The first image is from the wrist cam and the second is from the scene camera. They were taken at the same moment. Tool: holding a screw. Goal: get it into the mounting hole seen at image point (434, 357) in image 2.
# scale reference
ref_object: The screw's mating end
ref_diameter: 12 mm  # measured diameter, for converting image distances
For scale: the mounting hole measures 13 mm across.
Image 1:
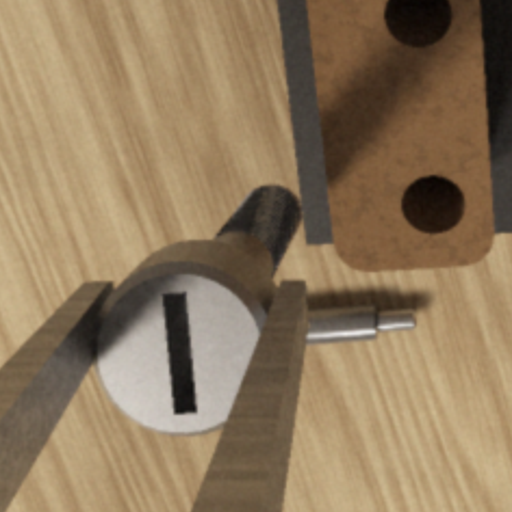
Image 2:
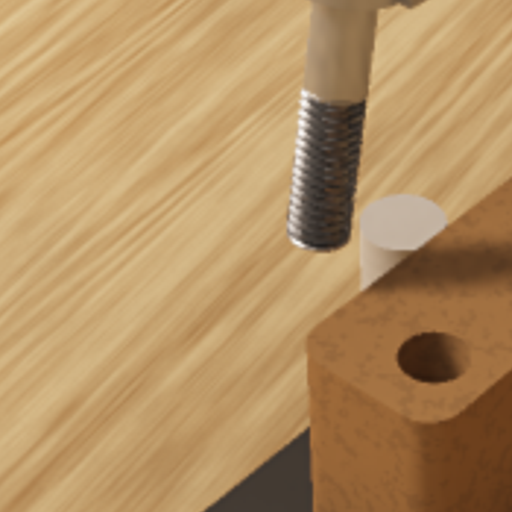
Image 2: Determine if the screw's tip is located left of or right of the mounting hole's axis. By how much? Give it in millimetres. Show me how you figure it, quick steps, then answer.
Leading end at [317, 235], mounting hole at [434, 357]
Gap along the axis ≈ 7.7 mm
Pushed straight in, it lands at [319, 269]
Its miss has a component of 112.2 px left
Scale that way ≈ 5.64 px/mm
Offset = 112.2 / 5.64 = 19.9 mm
So: Left, 19.9 mm

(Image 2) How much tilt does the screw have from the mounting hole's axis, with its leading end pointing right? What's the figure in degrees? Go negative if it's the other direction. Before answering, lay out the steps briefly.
Leading end at [317, 235]
30 mm back along its center line: [335, 89]
If it were straight, that would be at [312, 98]
The difference has a component of 23.2 px right
At about 5.72 px/mm, that's 23.2 / 5.72 = 4.1 mm
Its tail end leans asin(4.1 / 30) = 8° that way, so its leading end points left
So: -8

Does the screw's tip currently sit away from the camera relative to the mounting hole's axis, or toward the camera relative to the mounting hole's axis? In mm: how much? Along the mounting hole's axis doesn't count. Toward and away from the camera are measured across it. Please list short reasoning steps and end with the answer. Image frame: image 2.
Image 2: leading end at [317, 235], mounting hole at [434, 357]
Image 1: leading end at [272, 213], mounting hole at [433, 204]
Let g be the gap along the axis, d the offset away from image 2's camera, and s the offset to the right in image 2
s ≈ -19.9 mm
In image 2 it looks 21.1 mm out along the axis: 0.75 g + 0.67 d + 0.02 s = 21.1
In image 1 it looks 2.8 mm out along the axis: 0.44 g - 0.59 d - 0.68 s = 2.8
Solving: g = 7.5 mm, d = 23.7 mm
So: Away, 23.7 mm

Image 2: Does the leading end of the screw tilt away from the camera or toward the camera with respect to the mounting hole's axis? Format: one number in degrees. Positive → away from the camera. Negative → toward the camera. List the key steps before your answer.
Leading end at [317, 235]
30 mm back along its center line: [335, 89]
If it were straight, that would be at [312, 98]
The difference has a component of 11.2 px away from the camera
At about 3.37 px/mm, that's 11.2 / 3.37 = 3.3 mm
Its tail end leans asin(3.3 / 30) = 6° that way, so its leading end points toward the camera
So: -6
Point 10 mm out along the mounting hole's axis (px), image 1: [432, 228]
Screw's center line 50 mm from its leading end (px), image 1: [203, 317]
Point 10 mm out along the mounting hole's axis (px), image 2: [433, 311]
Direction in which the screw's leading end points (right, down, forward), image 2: [-0.10, 0.93, 0.36]
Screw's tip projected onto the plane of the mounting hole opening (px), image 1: [279, 195]
